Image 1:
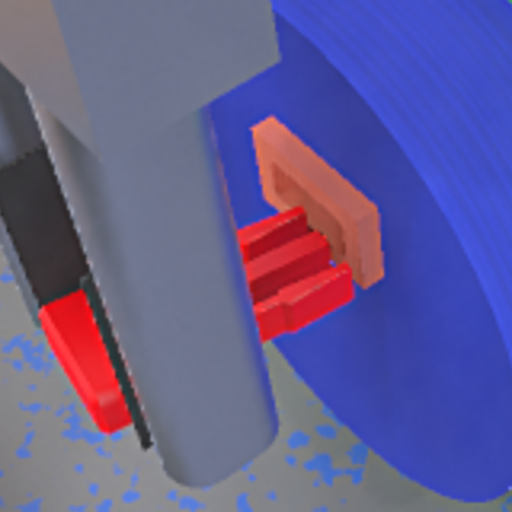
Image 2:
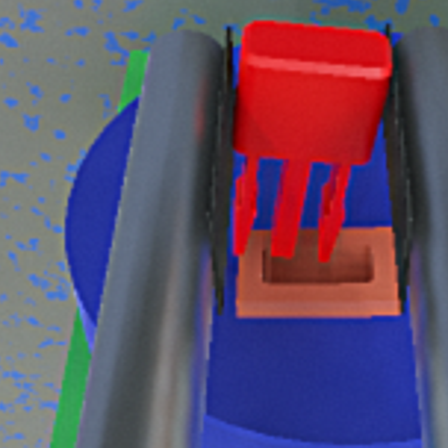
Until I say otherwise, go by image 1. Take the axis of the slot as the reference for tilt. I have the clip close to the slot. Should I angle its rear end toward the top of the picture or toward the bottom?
Bottom
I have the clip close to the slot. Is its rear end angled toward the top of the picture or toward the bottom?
Top
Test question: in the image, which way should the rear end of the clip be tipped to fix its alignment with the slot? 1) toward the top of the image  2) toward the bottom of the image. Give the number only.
2
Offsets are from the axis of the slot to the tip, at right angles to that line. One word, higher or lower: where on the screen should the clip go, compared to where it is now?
higher
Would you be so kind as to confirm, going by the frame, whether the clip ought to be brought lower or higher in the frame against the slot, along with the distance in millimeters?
Higher, 7 mm
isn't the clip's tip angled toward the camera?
yes
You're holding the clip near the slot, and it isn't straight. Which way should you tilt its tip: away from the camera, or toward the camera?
away
